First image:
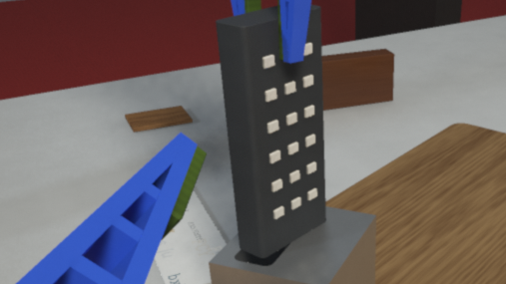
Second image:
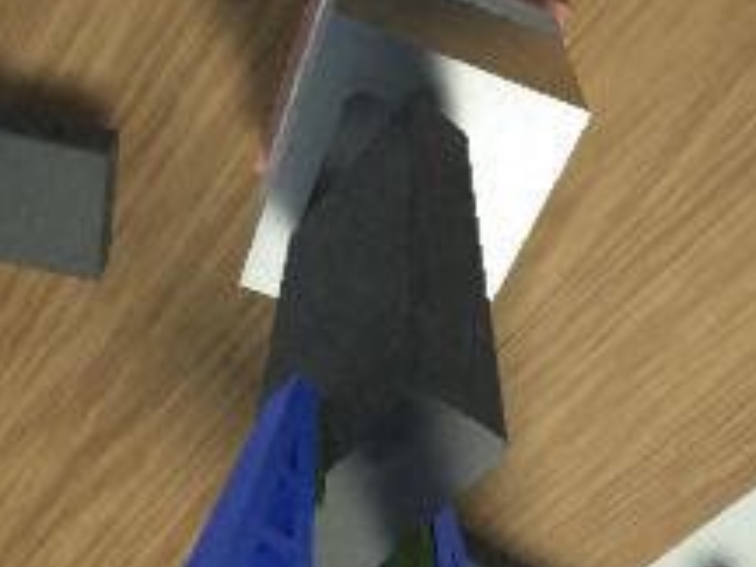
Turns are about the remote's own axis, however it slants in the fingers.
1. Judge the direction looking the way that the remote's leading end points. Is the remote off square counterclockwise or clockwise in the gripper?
Counterclockwise
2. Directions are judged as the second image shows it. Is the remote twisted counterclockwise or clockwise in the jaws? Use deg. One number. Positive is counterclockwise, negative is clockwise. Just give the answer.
5
